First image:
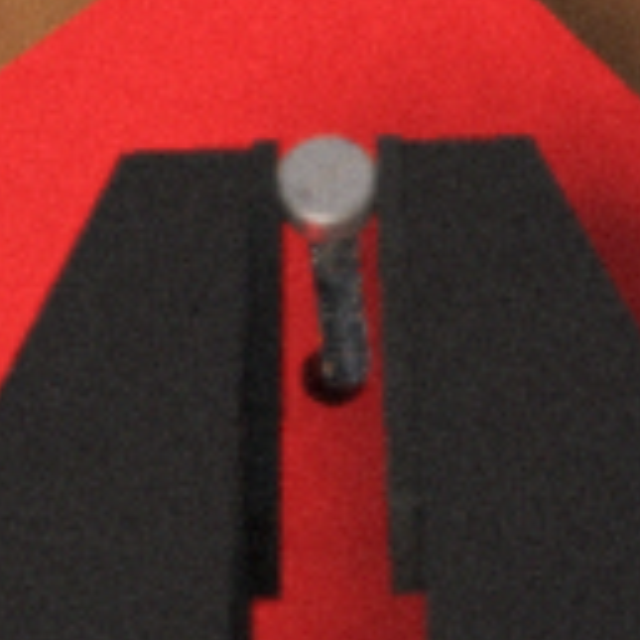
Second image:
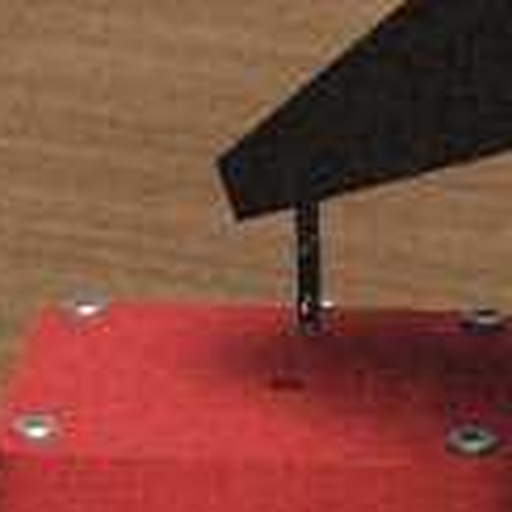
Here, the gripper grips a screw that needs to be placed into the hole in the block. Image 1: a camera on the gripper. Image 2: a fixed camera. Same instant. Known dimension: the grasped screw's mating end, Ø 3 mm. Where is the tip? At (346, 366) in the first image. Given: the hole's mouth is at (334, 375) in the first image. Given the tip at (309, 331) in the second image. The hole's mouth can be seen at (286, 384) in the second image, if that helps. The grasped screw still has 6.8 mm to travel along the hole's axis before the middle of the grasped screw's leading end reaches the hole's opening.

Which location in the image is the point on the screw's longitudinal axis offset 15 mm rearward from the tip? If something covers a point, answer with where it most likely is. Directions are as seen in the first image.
(333, 243)

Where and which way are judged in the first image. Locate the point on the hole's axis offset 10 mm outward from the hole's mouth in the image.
(328, 303)

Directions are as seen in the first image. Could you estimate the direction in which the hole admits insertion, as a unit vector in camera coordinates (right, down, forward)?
[0.03, 0.52, 0.85]

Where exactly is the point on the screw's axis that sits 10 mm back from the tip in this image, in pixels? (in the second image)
(308, 246)

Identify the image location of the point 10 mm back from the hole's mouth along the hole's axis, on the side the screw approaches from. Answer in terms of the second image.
(287, 301)

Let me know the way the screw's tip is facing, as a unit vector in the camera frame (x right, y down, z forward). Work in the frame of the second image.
[0.07, 0.88, 0.46]

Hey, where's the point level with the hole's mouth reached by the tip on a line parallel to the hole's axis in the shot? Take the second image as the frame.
(308, 388)

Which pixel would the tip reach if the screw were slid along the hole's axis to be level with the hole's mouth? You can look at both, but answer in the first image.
(349, 413)

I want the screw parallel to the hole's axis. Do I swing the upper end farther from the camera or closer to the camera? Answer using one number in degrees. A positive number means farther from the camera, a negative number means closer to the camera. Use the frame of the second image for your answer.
-1

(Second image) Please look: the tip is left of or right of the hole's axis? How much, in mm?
2.6 mm right

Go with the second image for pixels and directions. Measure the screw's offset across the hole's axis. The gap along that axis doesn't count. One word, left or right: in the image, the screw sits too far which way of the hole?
right

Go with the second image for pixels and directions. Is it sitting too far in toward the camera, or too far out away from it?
Too far in toward the camera

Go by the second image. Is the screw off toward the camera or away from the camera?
toward the camera

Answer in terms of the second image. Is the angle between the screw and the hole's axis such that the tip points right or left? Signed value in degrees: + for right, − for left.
2

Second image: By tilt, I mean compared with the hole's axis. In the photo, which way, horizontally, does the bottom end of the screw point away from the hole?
Right
